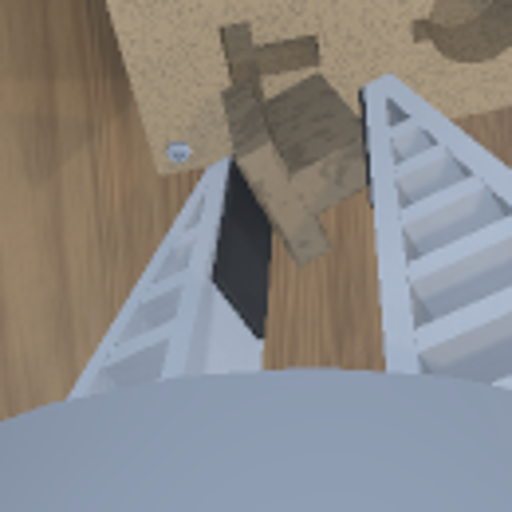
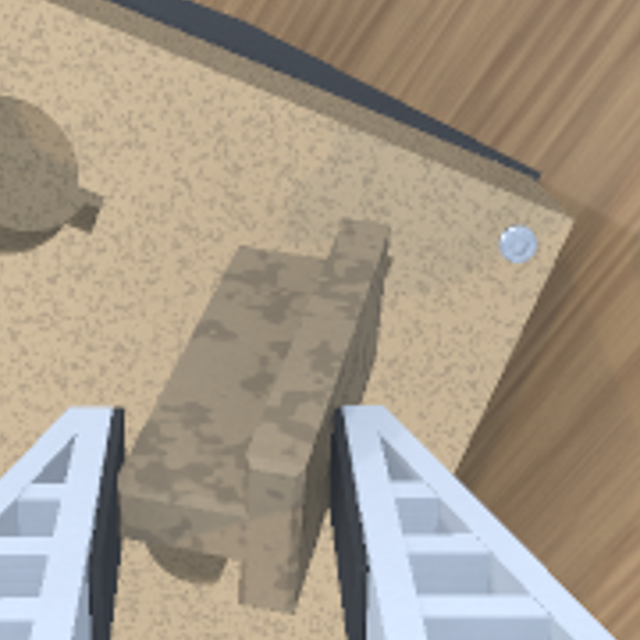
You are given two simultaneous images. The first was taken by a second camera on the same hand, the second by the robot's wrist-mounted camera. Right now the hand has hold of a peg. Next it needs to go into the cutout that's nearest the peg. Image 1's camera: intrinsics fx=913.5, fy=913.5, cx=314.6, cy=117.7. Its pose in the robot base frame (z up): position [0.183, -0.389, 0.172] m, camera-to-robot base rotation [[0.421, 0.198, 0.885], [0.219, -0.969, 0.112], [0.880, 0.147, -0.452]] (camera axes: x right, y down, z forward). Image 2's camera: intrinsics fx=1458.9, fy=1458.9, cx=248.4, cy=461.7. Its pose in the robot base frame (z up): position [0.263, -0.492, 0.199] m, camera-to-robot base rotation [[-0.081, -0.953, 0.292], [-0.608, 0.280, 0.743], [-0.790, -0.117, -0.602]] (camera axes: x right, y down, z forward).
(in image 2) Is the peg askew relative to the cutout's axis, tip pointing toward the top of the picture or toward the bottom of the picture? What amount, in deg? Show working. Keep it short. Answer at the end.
Tip at (311, 278)
50 mm back along its center line: (208, 521)
If it were straight, that would be at (307, 389)
The difference has a component of 143.4 px toward the bottom of the picture
At about 10.13 px/mm, that's 143.4 / 10.13 = 14.2 mm
Its back end leans asin(14.2 / 50) = 16° that way, so its tip points toward the top of the picture
So: 16° up
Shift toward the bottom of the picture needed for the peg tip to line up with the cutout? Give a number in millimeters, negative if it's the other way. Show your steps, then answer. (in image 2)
Tip at (311, 278), cutout at (300, 297)
Gap along the axis ≈ 11.3 mm
Pushed straight in, it lands at (311, 261)
Its miss has a component of 36.2 px toward the top of the picture
Scale that way ≈ 7.52 px/mm
Offset = 36.2 / 7.52 = 4.8 mm
So: +4.8
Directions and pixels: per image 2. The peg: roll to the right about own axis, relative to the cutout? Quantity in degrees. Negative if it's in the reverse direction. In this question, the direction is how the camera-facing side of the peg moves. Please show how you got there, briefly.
Across its tip, its midline runs from (245, 268) to (377, 288)
Matched to the cutout, that would run from (249, 251) to (373, 305)
So it's rolled about 17° to the left
So: -17
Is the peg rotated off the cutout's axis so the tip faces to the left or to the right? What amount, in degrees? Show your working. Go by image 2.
Tip at (311, 278)
50 mm back along its center line: (208, 521)
If it were straight, that would be at (307, 389)
The difference has a component of 99.7 px to the left
At about 10.67 px/mm, that's 99.7 / 10.67 = 9.3 mm
Its back end leans asin(9.3 / 50) = 11° that way, so its tip points to the right
So: 11° right
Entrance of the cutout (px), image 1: (273, 58)
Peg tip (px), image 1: (285, 108)
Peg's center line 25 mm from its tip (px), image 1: (301, 140)
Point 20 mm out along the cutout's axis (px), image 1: (283, 111)
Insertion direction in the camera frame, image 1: [-0.13, -0.54, 0.83]
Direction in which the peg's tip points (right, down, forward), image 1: [-0.14, -0.22, 0.97]
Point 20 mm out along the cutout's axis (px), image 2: (297, 333)
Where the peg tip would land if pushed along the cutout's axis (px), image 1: (279, 79)
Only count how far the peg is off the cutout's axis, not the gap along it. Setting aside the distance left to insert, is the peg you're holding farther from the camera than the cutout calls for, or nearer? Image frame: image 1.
Farther
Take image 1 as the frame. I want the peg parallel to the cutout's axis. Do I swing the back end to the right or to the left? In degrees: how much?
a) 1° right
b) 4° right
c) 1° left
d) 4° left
d
